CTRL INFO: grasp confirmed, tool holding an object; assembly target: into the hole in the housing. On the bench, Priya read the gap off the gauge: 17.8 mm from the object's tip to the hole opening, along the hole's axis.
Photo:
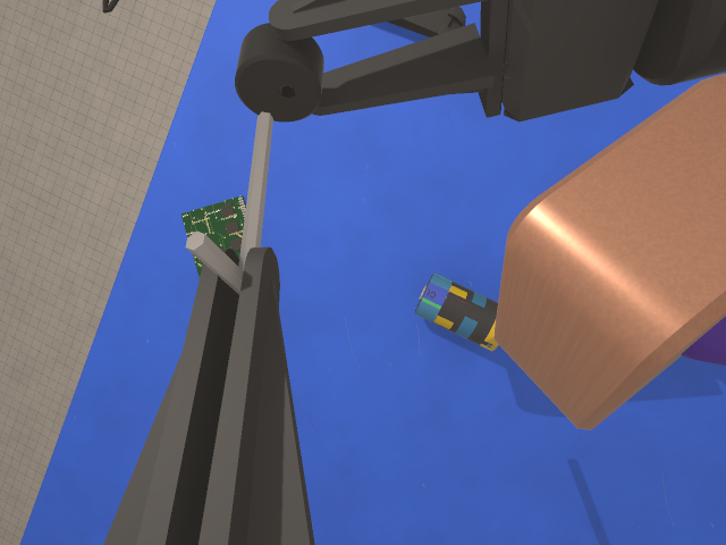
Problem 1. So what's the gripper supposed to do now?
Swing the object's back end 5° farther from the camera, pivoting on its tip. Twist it 12° clockwise, as seen from its back end. Move the object 6 mm right and 6 mm farther from the camera. Then push it straight in.

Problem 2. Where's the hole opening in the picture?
[287, 92]

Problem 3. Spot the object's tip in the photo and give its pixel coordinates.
[265, 117]

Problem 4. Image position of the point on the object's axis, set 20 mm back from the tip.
[260, 165]

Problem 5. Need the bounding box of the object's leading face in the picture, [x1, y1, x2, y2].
[258, 111, 273, 122]

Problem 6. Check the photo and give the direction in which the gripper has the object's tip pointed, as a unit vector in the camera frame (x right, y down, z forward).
[-0.03, -0.86, 0.52]

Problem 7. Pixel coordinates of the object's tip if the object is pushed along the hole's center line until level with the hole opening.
[271, 76]

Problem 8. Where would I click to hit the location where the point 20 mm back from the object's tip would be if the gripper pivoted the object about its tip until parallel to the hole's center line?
[257, 168]
